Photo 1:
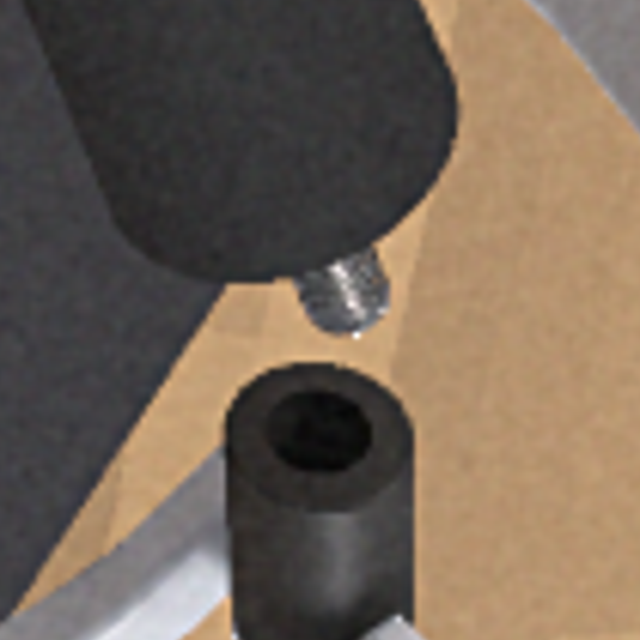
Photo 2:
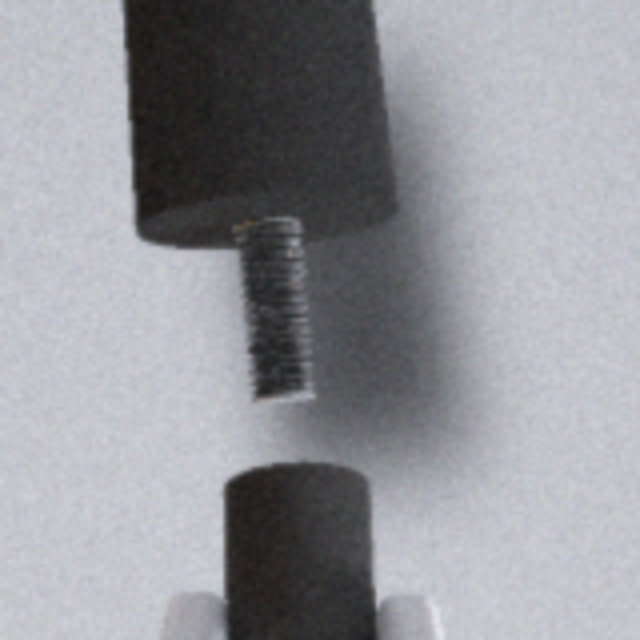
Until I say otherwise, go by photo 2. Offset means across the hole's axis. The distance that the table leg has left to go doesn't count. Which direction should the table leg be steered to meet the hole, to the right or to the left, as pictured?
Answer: It should be steered to the right.

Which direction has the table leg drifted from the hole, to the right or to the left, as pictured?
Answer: It has drifted to the left.

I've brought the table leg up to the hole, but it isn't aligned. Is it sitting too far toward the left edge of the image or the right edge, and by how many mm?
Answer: The left edge, 1.3 mm

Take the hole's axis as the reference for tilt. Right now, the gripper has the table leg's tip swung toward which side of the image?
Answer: Right

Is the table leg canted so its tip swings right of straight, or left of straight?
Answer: Right

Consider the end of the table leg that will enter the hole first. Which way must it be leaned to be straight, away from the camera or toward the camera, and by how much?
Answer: Toward the camera, 17°

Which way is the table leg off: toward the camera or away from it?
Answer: Away from the camera, 4.1 mm.

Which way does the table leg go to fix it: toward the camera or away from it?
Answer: Toward the camera, 4.1 mm.

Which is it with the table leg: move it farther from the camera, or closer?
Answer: Move it closer to the camera, 4.1 mm.
